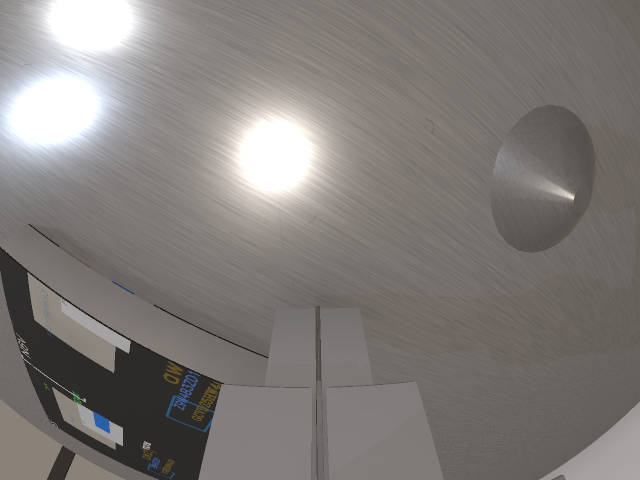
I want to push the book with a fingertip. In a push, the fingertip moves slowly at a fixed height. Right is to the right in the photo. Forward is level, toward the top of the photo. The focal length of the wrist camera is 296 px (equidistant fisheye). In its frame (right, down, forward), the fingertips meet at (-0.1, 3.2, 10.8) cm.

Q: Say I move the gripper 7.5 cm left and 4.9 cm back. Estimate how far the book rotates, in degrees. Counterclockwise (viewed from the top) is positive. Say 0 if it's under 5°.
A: 0

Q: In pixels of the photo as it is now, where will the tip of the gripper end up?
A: (175, 387)

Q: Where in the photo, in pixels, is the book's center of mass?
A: (118, 410)
